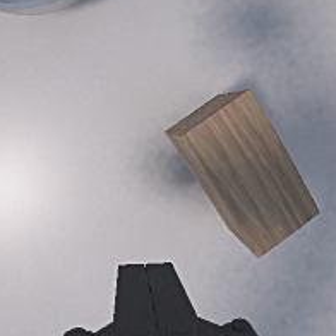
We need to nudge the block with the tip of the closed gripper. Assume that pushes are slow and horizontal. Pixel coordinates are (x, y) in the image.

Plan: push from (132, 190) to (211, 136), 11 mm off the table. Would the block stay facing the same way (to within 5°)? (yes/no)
no
